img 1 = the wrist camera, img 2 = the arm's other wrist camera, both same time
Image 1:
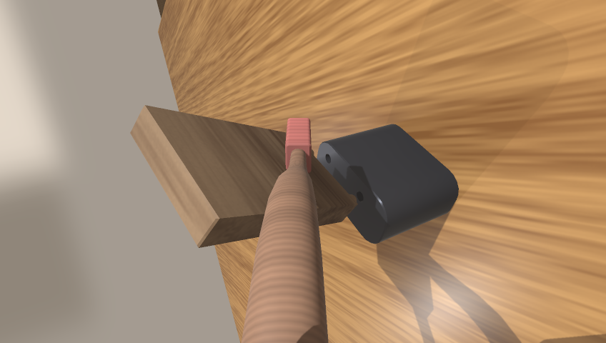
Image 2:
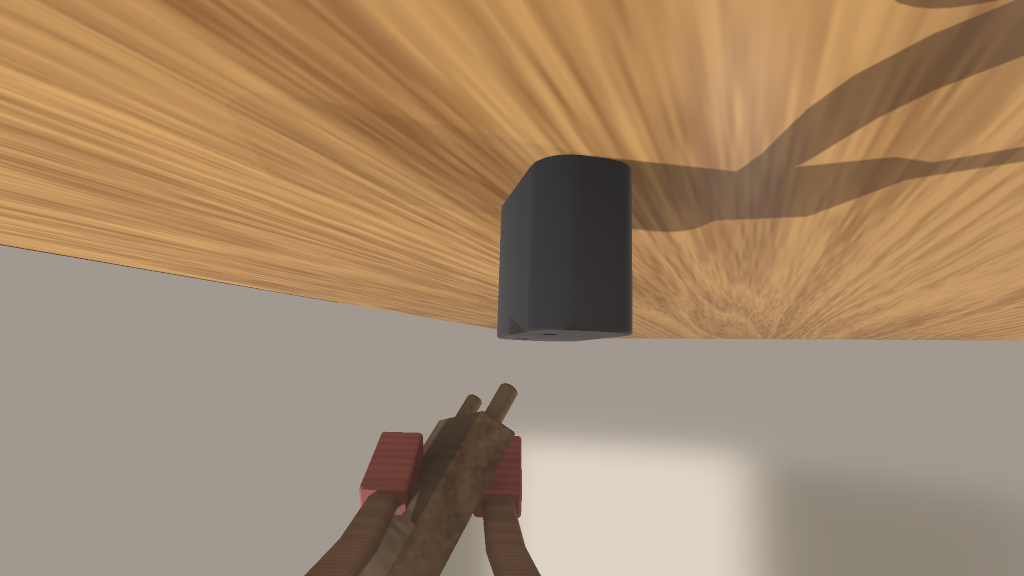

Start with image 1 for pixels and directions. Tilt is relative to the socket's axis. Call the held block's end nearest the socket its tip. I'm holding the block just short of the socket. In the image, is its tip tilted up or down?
Down

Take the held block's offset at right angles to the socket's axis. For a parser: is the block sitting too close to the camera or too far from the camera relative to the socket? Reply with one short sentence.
It is too close to the camera.

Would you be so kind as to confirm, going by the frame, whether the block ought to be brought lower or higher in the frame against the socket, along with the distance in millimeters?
Lower, 1.6 mm

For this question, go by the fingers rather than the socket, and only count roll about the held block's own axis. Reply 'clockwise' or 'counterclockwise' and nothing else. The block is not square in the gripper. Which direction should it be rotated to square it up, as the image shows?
counterclockwise

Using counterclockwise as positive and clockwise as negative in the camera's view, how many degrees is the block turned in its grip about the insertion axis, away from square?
-24°

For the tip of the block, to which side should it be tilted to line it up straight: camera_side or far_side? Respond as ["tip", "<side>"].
["tip", "camera_side"]

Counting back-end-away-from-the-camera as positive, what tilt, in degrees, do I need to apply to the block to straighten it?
32 degrees

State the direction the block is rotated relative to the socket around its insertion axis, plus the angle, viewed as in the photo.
clockwise, 5°
